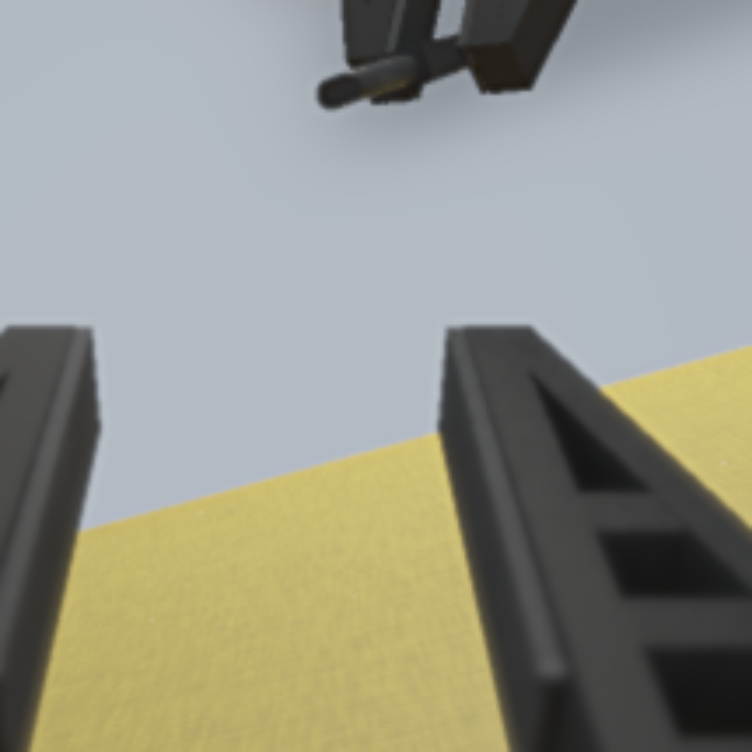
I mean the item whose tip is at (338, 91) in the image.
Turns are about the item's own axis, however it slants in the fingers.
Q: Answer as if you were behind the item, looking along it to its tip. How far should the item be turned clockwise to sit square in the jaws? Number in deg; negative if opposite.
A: -13
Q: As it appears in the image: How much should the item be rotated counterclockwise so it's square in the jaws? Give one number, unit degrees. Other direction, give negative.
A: -13
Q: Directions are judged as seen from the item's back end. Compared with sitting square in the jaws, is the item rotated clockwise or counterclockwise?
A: clockwise
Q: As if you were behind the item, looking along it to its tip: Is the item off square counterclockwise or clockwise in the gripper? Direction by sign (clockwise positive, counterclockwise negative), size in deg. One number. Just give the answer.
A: +13
